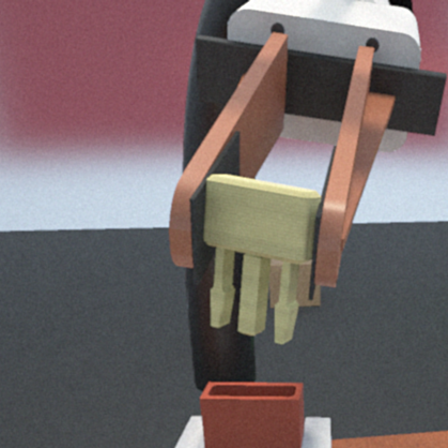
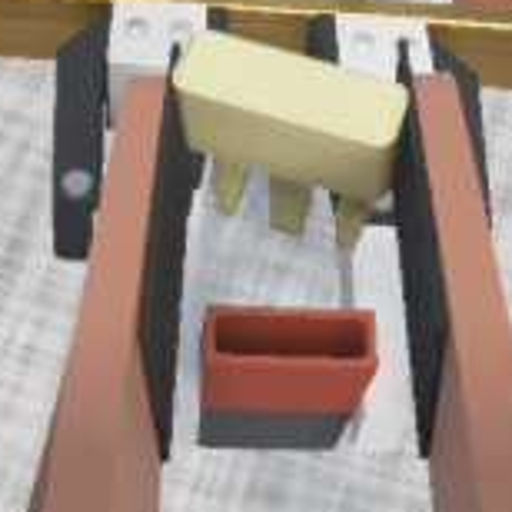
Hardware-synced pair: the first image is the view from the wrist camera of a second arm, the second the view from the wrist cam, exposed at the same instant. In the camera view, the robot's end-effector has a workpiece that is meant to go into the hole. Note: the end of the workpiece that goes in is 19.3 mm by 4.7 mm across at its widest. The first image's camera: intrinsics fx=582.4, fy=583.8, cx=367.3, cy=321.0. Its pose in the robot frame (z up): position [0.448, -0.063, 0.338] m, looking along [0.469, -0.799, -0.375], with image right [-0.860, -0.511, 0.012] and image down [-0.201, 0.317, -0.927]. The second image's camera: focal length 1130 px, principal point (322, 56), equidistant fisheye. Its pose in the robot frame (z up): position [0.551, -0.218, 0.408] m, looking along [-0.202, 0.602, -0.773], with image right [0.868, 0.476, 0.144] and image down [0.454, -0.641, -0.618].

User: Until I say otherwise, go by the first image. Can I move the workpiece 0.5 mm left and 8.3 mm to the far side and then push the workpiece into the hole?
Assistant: No. Swing the workpiece's back end 8 degrees left, pivoting on its tip. Twist it 19 degrees counterclockwise, as seen from its back end. Then make that move, and slide it straight in.
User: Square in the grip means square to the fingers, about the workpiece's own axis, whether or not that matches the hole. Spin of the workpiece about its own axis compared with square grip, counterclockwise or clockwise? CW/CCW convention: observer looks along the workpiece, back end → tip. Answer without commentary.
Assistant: clockwise
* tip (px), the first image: (251, 332)
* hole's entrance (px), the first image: (252, 390)
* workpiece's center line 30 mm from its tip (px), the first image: (263, 191)
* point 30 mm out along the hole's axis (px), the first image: (244, 269)
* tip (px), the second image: (291, 219)
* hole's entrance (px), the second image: (292, 336)
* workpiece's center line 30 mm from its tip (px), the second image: (289, 89)
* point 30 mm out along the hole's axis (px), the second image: (325, 233)
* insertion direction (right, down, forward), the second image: [-0.15, 0.59, 0.79]
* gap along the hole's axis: 18.2 mm
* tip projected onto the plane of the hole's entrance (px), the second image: (274, 281)
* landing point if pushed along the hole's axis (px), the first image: (256, 406)
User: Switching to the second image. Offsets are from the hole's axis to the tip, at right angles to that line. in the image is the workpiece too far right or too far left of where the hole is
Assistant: too far left
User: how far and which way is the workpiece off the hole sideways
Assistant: 4.3 mm left
